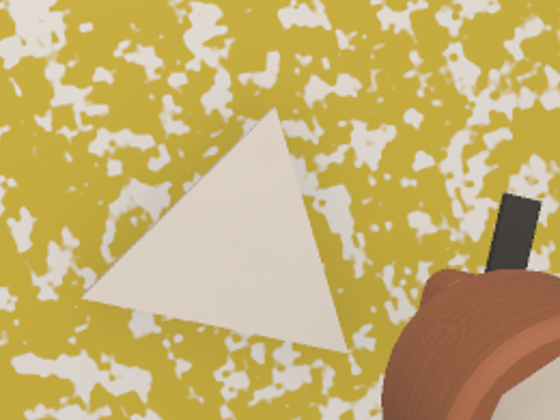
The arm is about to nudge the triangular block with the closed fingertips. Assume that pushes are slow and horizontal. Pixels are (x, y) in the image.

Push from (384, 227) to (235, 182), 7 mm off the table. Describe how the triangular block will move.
It slides, and turns counterclockwise by about 30° (seen from above).
